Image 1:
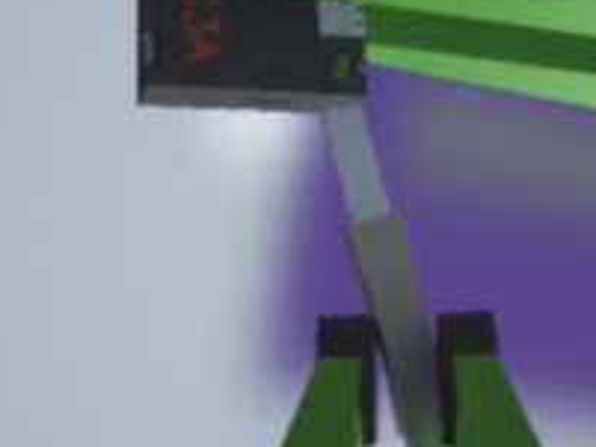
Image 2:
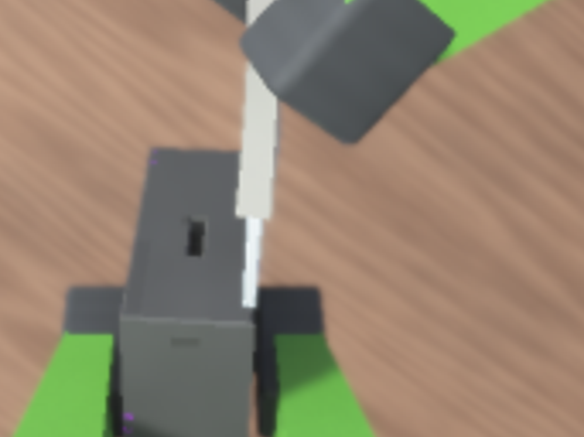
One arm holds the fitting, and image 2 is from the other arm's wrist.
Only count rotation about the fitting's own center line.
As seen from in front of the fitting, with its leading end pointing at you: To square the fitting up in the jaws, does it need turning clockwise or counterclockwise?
clockwise
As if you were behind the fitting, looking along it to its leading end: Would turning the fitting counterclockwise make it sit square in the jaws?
yes
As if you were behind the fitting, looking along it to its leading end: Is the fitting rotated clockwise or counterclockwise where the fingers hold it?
clockwise
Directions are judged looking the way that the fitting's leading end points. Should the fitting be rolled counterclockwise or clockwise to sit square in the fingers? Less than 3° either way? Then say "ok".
counterclockwise
